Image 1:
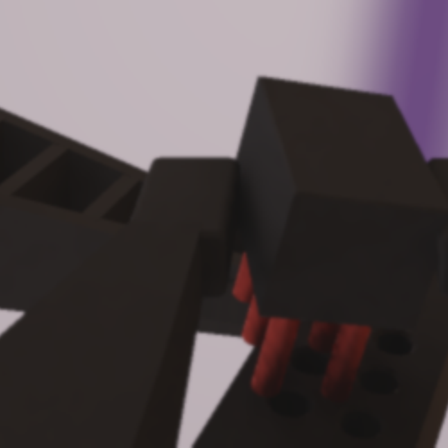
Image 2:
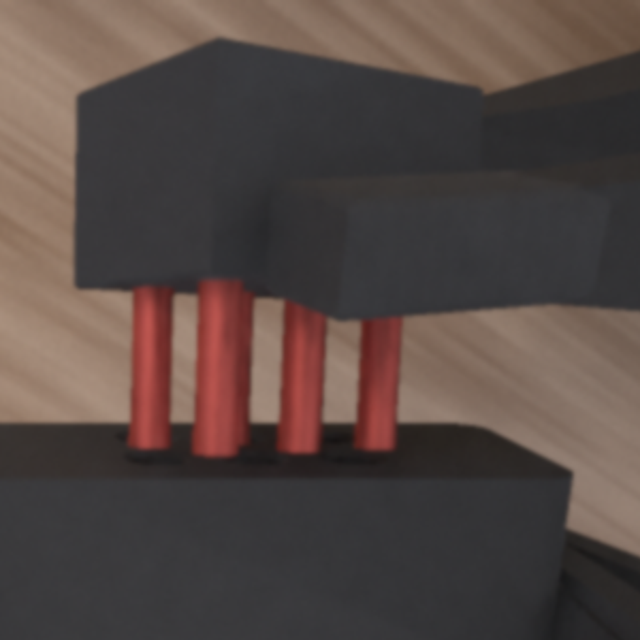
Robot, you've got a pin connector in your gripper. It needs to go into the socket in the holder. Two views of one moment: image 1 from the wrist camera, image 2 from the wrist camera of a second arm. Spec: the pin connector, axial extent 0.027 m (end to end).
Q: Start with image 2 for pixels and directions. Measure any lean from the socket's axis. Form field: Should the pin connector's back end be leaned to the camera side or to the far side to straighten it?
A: The back end should be leaned 9° to the camera side.

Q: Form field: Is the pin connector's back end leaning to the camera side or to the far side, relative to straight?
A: The back end leans 9° to the far side.

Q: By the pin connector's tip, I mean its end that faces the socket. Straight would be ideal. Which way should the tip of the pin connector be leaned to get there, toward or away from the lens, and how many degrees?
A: Away from the lens, 9°

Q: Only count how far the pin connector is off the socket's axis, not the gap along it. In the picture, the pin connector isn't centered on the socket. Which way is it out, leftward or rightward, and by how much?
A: Rightward, 1.5 mm

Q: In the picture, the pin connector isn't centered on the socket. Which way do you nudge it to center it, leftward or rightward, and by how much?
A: Leftward, 1.5 mm

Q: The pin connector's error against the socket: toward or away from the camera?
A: Toward

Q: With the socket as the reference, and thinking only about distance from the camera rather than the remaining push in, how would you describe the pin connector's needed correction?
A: Further from the camera
